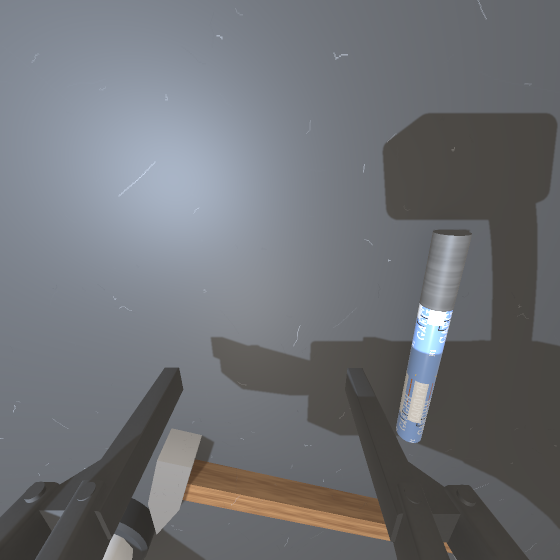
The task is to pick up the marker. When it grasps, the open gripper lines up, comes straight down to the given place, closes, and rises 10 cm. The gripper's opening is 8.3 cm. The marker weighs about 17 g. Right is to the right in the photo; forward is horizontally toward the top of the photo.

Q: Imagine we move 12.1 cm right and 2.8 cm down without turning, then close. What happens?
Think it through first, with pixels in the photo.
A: Open fingertips: (397, 346) and (536, 346)
Their height above the table: 0.6 cm
Way in: clear.
The fingers overlap it by 1.0 cm from their tips.
Width at the pads: 1.5 cm
Once gripped, the pads press on it head-on.
Weight: about 17 g
Center of mass: (426, 348), 0.0 cm horizontally from the middle of where it's gripped
The pads can hold that.
Answer: It's held firmly, and lifts cleanly.
